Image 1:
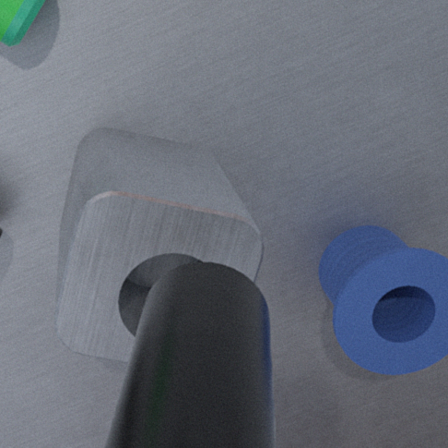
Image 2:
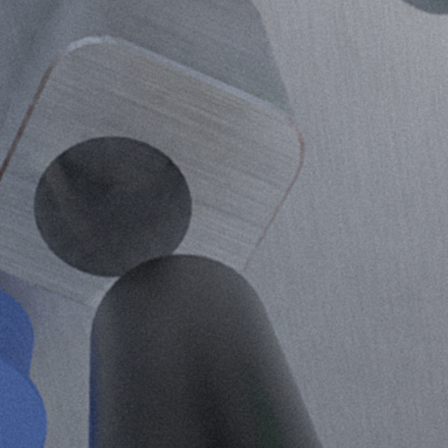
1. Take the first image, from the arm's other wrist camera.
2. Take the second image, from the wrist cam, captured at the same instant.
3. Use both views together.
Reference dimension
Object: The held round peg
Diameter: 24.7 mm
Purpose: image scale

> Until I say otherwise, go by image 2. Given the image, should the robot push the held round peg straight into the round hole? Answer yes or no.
No. Swing the held round peg's rear end 2 deg left and 12 deg to the far side, pivoting on its tip. Move the held round peg 9.6 mm left and 5.6 mm to the near side. Then slide it straight in.
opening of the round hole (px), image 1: (170, 301)
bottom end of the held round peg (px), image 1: (205, 319)
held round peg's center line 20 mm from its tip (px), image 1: (199, 375)
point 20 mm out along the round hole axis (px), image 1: (181, 345)
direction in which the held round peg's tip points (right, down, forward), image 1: [0.18, -0.34, 0.92]
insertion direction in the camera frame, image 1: [-0.04, -0.33, 0.94]
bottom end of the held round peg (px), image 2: (180, 341)
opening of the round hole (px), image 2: (112, 208)
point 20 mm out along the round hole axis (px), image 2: (110, 275)
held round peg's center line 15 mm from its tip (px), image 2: (189, 388)
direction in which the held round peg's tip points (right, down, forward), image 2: [-0.04, -0.15, 0.99]
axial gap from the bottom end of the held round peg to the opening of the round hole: 28.2 mm
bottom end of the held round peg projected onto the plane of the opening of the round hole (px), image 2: (173, 238)
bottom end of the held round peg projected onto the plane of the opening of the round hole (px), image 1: (186, 260)
